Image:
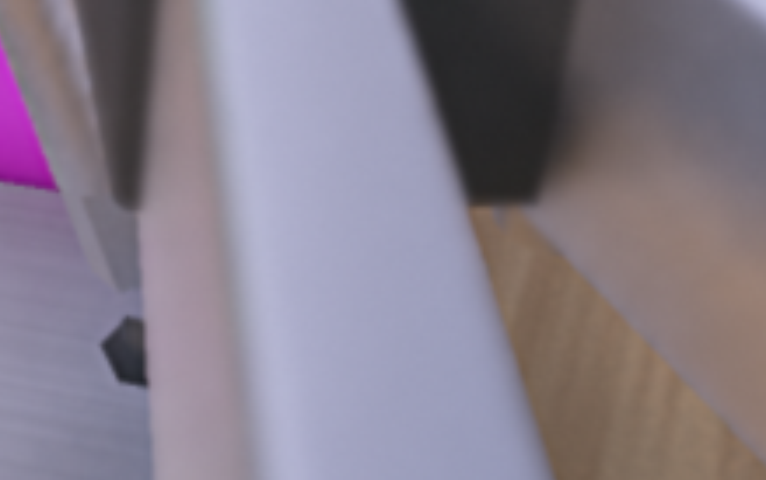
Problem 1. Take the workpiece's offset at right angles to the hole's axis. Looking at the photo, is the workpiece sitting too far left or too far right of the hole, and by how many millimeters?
Too far left, 1 mm

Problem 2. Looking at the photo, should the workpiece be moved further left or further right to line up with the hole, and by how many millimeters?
Further right, 1 mm

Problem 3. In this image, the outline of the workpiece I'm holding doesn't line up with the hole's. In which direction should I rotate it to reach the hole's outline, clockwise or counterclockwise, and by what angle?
Clockwise, 14°.

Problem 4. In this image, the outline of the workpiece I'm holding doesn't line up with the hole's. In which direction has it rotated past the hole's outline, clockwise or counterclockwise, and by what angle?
Counterclockwise, 14°.

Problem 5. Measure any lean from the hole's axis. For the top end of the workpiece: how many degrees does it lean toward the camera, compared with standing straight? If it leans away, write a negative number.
-3°

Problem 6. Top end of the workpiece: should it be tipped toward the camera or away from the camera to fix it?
toward

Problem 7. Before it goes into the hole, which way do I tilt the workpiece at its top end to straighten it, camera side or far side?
Camera side

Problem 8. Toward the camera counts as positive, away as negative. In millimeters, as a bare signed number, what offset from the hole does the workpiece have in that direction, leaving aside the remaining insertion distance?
2

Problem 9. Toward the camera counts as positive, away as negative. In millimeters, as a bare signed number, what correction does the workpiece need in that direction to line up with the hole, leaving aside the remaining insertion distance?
-2

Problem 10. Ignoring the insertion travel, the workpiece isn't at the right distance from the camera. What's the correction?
Move it farther from the camera.

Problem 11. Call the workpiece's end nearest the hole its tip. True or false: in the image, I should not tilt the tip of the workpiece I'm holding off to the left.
False

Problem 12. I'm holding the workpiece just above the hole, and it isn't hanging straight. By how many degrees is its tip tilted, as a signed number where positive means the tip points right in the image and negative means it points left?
21°

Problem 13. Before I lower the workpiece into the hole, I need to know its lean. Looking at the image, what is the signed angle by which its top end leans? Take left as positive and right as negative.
21°
